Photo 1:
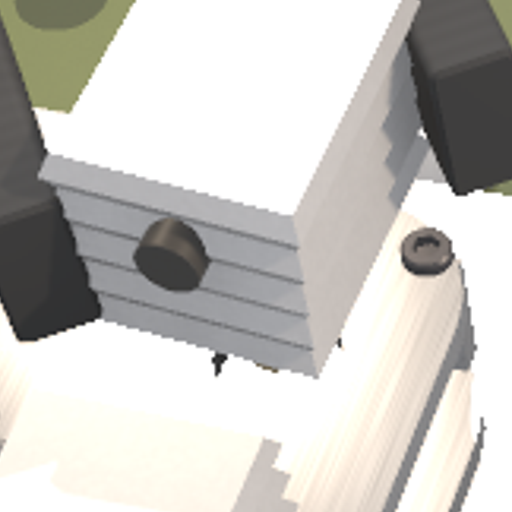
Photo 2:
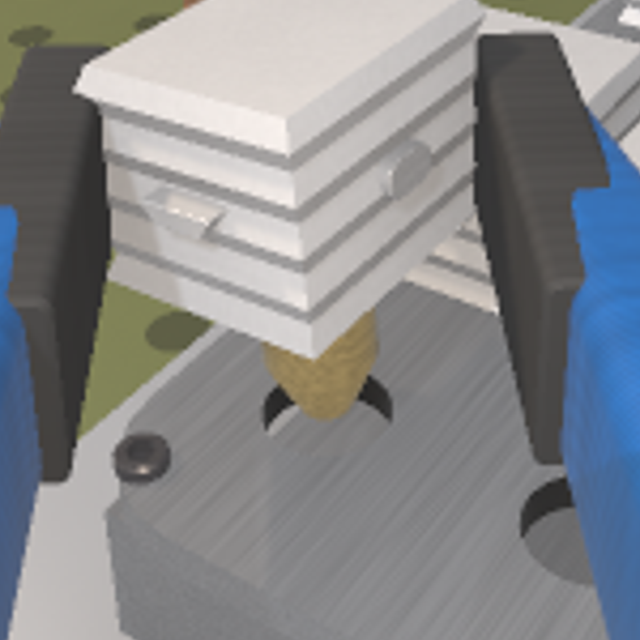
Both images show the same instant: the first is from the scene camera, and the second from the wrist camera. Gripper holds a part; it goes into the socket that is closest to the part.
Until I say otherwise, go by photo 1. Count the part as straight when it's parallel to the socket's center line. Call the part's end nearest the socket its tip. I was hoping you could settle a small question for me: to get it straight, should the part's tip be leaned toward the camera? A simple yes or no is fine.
Yes
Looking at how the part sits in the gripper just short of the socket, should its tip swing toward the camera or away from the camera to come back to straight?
Its tip should swing 2° toward the camera.
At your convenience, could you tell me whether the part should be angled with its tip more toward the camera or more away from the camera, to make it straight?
Toward
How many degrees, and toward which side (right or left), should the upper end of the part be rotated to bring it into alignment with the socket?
3° to the left
